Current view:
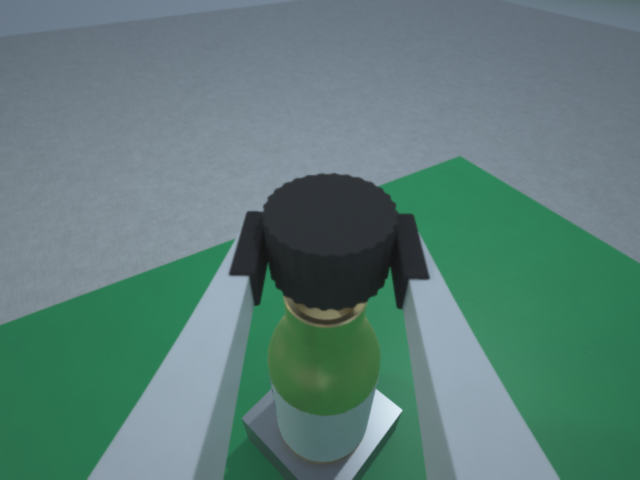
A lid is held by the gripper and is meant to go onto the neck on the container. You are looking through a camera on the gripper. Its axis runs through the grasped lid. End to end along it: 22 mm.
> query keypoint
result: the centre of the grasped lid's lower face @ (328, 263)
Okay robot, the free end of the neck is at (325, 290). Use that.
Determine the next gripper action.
Shift the lid 1 mm left and 5 mm away from the camera. Then push it straight on.
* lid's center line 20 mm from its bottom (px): (329, 214)
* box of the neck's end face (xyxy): [285, 261, 366, 324]
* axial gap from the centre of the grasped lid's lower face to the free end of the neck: 21 mm
